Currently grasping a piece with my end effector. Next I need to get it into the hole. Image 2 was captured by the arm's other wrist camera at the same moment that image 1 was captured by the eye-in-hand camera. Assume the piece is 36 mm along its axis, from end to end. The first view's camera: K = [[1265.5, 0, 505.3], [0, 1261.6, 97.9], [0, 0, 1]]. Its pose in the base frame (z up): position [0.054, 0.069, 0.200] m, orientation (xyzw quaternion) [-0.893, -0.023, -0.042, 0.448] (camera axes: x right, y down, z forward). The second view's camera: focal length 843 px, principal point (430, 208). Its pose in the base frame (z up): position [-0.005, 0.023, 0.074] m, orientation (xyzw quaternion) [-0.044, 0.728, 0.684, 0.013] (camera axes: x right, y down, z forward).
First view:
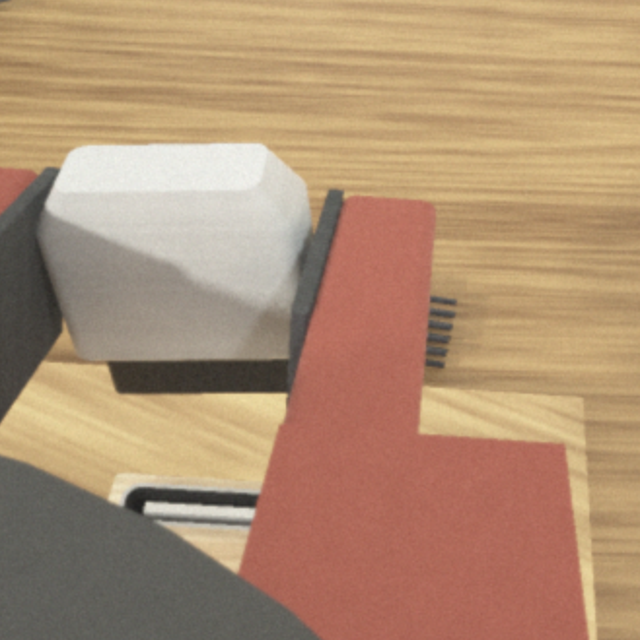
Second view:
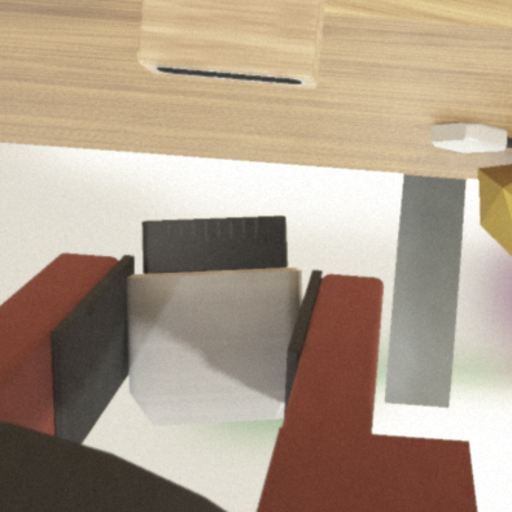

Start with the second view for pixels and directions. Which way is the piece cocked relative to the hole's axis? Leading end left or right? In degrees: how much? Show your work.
Leading end at (214, 218)
30 mm back along its center line: (219, 383)
If it were straight, that would be at (198, 383)
The difference has a component of 20.7 px right
At about 5.68 px/mm, that's 20.7 / 5.68 = 3.6 mm
Its back end leans asin(3.6 / 30) = 7° that way, so its leading end points left
Answer: 7° left
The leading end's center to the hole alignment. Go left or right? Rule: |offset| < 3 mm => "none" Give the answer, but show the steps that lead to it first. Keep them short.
Leading end at (214, 218), hole at (229, 75)
Gap along the axis ≈ 26.4 mm
Pushed straight in, it lands at (228, 76)
Its miss has a component of 1.3 px left
Scale that way ≈ 5.58 px/mm
Offset = 1.3 / 5.58 = 0.2 mm
Answer: none
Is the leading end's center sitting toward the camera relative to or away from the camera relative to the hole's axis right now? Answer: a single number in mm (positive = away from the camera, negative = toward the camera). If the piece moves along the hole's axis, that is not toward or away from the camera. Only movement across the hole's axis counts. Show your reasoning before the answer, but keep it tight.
The second view: leading end at (214, 218), hole at (229, 75)
The first view: leading end at (214, 380), hole at (218, 507)
Let g be the gap along the axis, d the offset away from the second view's camera, and s the offset to the right in the second view
s ≈ -0.2 mm
In the second view it looks 26.0 mm out along the axis: 0.98 g + 0.19 d = 26.0
In the first view it looks 15.9 mm out along the axis: 0.58 g + 0.74 d + 0.35 s = 15.9
Solving: g = 26.4 mm, d = 0.9 mm
Answer: 0.9
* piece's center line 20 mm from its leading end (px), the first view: (187, 269)
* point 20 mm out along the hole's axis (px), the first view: (212, 417)
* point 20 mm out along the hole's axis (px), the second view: (219, 183)
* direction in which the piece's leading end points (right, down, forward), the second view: [-0.04, -1.00, 0.05]
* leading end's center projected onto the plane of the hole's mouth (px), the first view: (222, 502)
